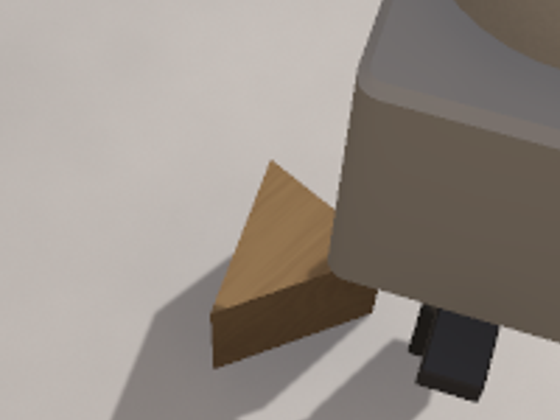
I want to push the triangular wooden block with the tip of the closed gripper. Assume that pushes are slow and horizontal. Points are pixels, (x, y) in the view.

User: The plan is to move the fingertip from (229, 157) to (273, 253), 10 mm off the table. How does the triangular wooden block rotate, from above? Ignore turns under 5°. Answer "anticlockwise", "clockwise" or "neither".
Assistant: clockwise
